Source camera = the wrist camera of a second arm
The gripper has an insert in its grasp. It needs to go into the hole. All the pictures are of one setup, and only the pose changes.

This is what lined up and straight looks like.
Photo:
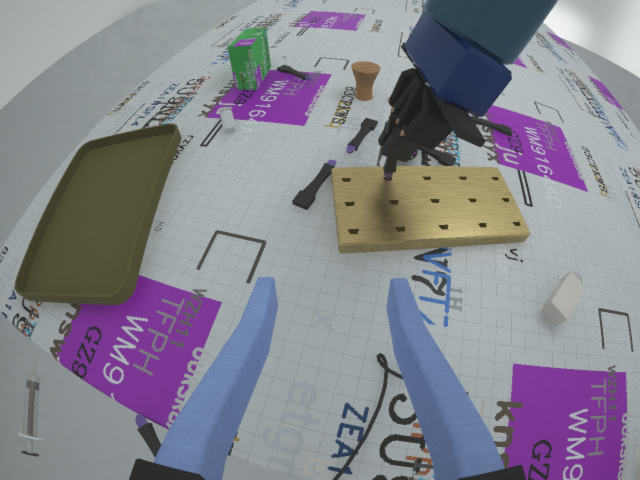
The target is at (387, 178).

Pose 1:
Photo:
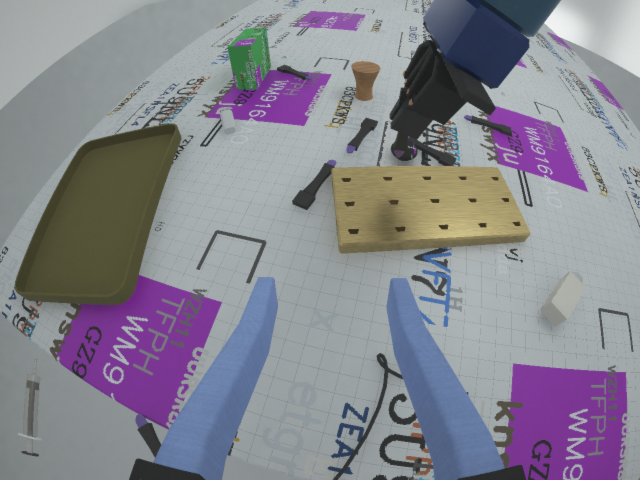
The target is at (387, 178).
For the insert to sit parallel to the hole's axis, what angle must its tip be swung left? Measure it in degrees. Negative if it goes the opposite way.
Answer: 0
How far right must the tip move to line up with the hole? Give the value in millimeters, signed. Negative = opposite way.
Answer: -5.1
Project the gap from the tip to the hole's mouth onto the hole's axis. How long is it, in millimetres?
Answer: 26.6 mm

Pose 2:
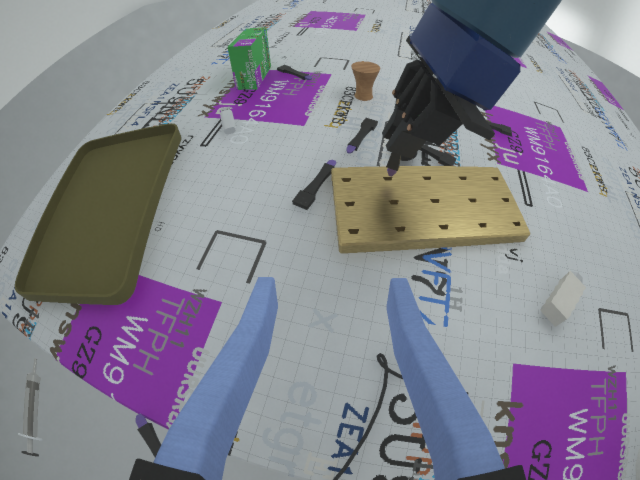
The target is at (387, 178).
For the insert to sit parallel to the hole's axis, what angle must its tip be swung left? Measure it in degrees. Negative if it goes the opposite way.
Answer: -3
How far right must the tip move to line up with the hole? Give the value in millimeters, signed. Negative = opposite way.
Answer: -1.5
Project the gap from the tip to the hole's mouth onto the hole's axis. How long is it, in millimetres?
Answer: 8.1 mm

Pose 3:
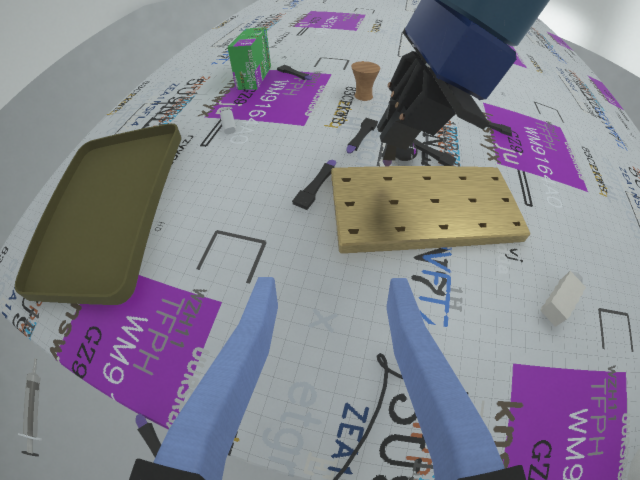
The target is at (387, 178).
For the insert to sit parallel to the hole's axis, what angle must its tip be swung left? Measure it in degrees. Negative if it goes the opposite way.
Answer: -1
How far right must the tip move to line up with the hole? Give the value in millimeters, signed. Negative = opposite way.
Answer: 3.1
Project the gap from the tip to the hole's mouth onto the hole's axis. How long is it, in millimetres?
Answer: 15.8 mm

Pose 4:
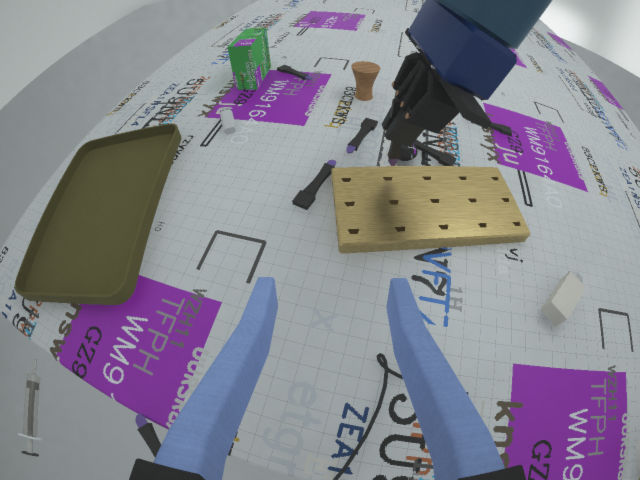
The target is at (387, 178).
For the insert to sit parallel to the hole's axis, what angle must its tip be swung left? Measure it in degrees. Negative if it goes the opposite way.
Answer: 1
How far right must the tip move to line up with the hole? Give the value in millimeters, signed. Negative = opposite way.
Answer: -1.8
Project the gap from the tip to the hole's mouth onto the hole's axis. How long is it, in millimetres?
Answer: 11.7 mm

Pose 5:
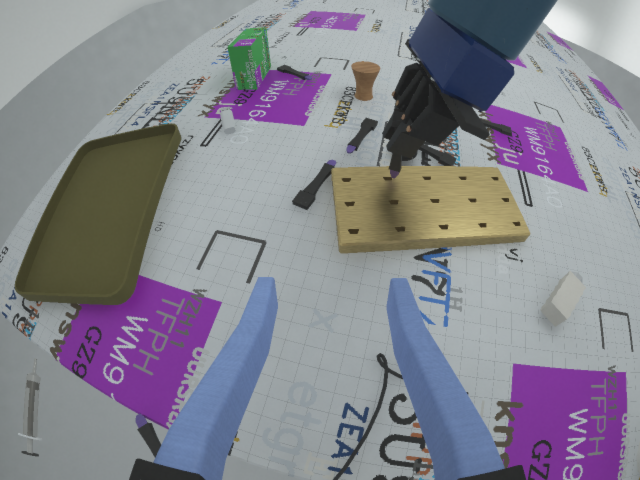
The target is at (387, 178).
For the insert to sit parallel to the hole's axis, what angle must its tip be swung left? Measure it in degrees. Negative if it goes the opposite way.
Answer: 2
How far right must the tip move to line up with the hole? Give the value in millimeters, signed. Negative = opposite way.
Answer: -4.7
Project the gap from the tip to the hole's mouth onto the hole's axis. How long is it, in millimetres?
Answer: 2.3 mm

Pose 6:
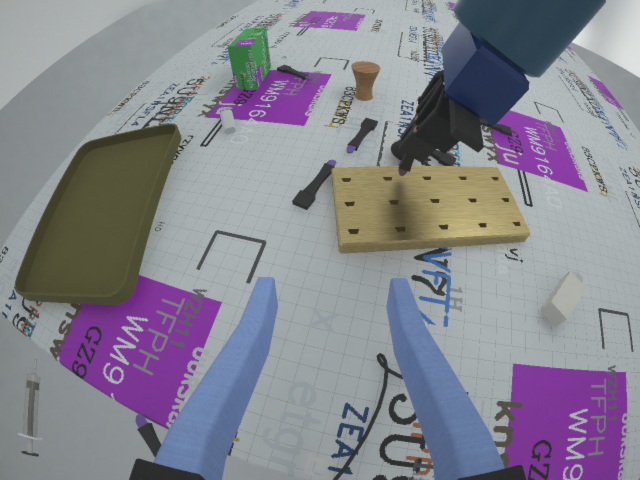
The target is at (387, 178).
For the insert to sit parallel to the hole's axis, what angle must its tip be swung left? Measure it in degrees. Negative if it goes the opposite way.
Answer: -9
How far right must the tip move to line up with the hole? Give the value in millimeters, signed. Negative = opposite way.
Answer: -11.0
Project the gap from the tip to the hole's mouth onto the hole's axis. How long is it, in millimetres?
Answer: 4.6 mm

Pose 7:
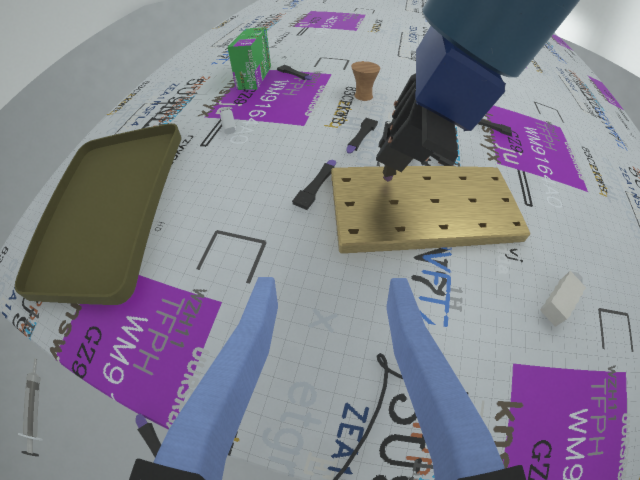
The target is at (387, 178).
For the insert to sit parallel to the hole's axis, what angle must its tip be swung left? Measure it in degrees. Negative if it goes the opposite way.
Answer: 2
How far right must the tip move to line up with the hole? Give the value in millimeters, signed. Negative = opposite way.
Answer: -0.7
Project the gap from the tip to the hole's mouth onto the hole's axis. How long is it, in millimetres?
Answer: 2.4 mm
